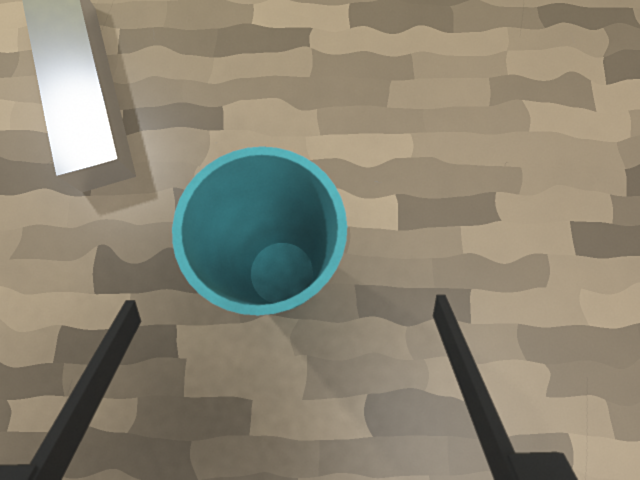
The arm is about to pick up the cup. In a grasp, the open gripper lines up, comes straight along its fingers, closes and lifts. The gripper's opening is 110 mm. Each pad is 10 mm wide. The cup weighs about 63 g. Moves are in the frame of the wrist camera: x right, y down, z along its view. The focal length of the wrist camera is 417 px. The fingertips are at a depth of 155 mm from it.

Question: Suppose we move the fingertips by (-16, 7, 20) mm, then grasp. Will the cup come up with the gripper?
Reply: No

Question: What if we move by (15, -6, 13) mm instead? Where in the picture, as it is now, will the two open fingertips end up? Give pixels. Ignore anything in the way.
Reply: (188, 290) and (461, 286)

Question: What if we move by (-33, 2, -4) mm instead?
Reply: (42, 316) and (346, 311)
